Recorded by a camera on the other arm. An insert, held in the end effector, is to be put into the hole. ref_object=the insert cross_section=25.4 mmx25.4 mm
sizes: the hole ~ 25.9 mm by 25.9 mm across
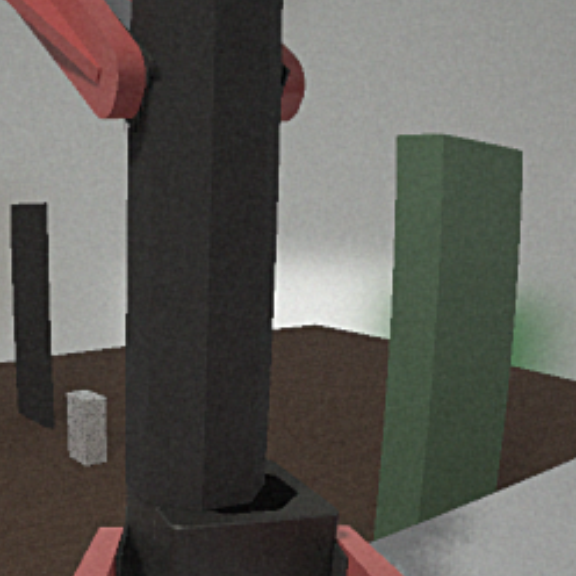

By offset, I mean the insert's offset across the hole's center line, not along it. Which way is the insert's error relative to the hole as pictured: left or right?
Left

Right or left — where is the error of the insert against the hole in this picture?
Left

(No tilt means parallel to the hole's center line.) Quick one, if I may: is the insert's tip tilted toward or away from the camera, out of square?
Away

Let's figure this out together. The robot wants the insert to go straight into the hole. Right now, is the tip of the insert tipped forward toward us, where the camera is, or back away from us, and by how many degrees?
Back away from us, 1.5 degrees.

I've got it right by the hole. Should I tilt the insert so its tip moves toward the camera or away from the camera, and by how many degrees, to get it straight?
Tip toward the camera, 1.5°
